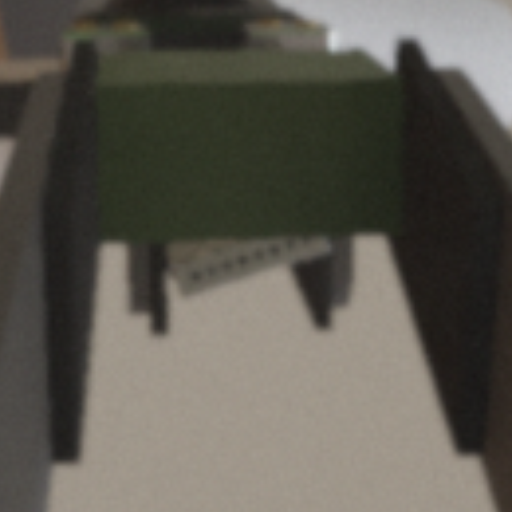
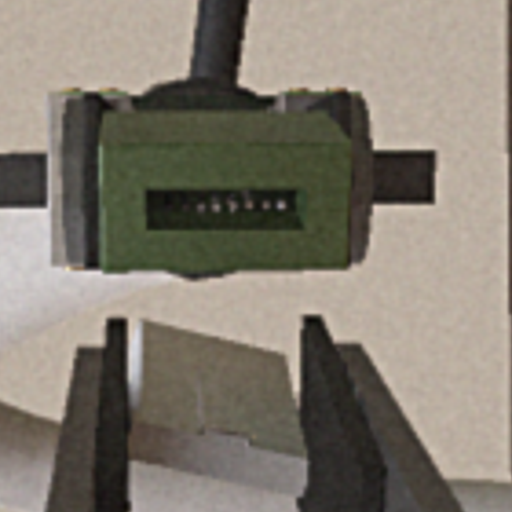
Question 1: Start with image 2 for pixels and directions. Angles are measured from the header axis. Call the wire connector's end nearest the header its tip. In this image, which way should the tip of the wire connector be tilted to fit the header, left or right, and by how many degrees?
Left, 2 degrees
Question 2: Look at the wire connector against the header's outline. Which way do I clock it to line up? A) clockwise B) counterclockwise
B
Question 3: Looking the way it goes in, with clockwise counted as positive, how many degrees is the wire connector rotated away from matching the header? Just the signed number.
+16
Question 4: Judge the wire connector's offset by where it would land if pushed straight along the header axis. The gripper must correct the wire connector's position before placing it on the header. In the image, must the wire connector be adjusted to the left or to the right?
To the right
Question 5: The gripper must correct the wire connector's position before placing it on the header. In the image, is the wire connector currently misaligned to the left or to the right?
To the left
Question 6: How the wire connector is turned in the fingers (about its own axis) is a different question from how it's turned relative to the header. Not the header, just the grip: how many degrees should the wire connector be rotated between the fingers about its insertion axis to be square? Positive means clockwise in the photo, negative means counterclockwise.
-16°
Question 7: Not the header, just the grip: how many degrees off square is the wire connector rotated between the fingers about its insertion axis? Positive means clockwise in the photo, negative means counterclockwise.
16°
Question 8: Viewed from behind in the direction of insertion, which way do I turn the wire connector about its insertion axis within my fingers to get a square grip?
Anticlockwise
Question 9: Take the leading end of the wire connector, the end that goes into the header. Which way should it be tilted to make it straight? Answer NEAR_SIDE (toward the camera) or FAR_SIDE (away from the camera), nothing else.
FAR_SIDE
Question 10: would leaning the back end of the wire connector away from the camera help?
no
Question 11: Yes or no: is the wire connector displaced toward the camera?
No
